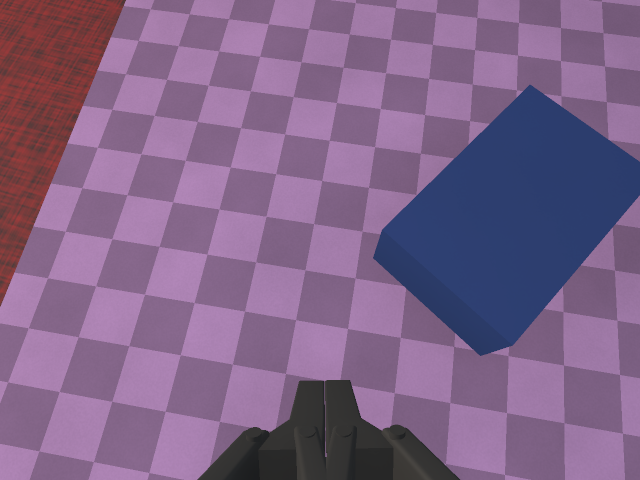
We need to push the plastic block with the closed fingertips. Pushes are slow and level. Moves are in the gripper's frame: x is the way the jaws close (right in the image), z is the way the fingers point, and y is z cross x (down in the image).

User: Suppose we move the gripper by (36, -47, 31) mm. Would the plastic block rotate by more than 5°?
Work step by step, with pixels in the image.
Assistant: The push goes from (325, 408) to (413, 255).
In the image, it goes mostly up.
The center of mass is at (505, 219). Projected to the push's height, it's at (499, 225).
The push's line passes left of the center of mass.
Pushing up, left of the center of mass, turns it clockwise.
Answer: Yes.
